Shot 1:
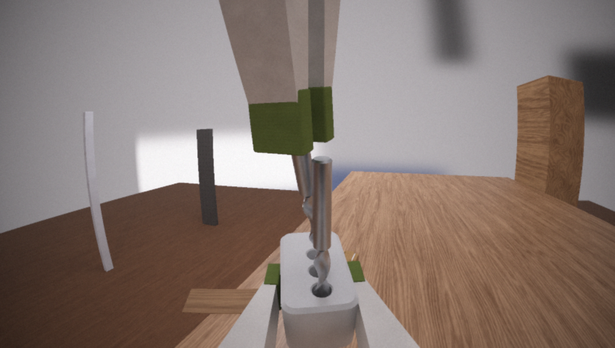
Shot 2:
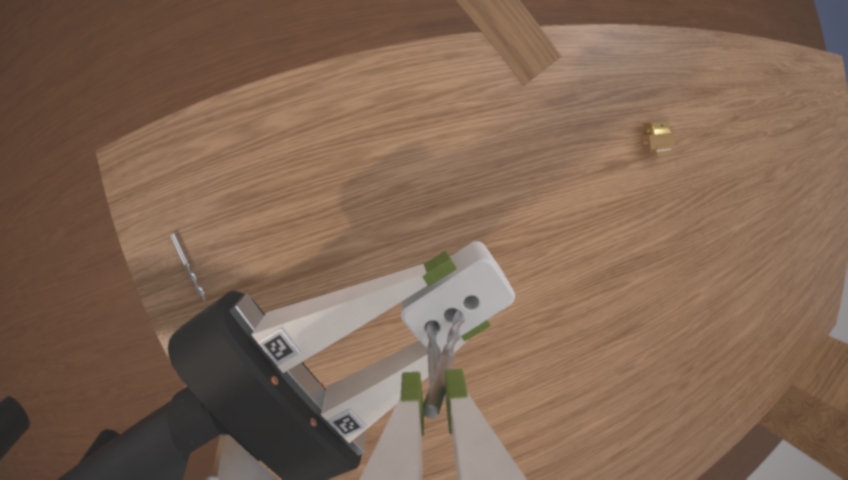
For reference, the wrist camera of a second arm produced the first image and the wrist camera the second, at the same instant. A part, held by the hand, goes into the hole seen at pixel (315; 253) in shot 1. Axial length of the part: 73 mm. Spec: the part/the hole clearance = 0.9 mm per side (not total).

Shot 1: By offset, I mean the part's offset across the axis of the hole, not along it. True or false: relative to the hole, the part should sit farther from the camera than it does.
True

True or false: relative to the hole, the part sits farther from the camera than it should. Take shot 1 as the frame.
False

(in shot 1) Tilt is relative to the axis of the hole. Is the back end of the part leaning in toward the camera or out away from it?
toward

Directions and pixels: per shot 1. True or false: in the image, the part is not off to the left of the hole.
True

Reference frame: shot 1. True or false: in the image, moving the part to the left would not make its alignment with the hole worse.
True

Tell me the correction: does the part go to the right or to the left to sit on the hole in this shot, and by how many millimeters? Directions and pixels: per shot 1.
To the left, 2.9 millimeters

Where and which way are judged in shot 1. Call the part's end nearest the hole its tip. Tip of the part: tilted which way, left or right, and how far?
6.9° to the right
